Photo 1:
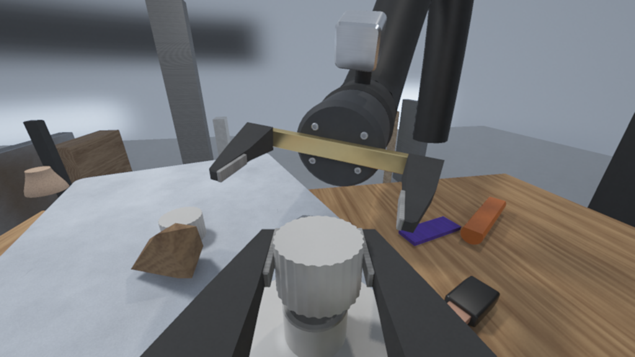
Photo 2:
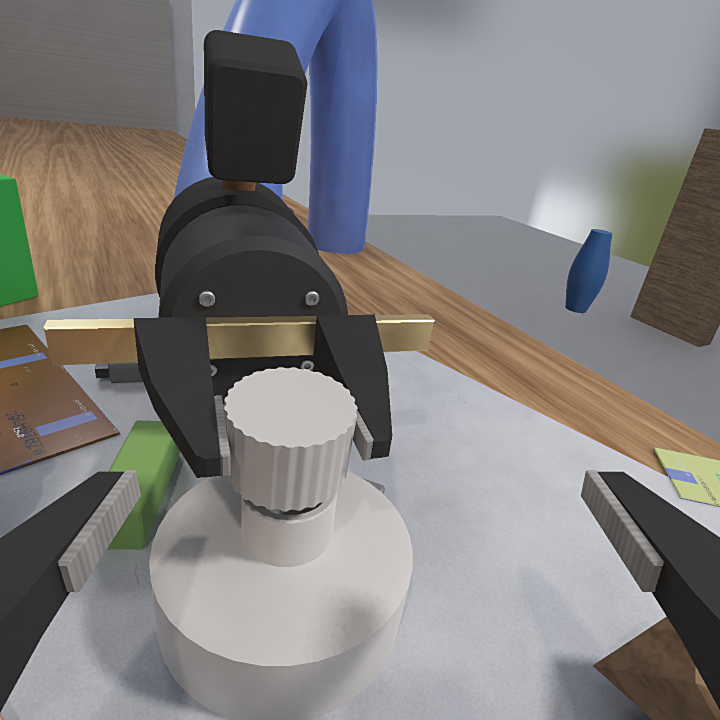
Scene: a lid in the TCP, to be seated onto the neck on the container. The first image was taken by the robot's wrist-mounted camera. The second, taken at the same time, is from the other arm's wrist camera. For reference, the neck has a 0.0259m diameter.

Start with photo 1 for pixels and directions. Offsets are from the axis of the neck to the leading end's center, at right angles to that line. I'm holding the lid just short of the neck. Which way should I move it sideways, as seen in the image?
Left.

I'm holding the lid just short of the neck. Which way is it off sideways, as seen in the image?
Right.

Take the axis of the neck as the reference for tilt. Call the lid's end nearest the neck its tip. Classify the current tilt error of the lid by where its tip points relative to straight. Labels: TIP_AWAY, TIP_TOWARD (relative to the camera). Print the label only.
TIP_TOWARD

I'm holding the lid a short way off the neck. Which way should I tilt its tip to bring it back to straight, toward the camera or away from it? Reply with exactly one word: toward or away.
away
